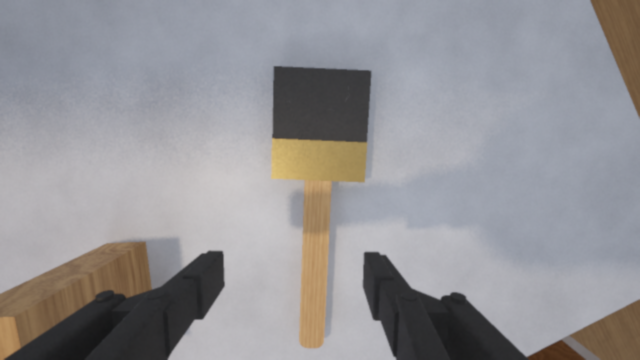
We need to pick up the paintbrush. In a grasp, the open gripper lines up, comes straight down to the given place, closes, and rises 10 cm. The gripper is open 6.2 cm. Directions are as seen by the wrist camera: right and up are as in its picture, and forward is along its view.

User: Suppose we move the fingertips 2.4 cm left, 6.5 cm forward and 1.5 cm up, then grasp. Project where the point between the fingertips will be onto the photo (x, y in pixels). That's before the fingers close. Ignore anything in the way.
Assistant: (267, 216)

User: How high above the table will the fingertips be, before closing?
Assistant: 0.8 cm

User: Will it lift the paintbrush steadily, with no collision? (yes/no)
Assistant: no
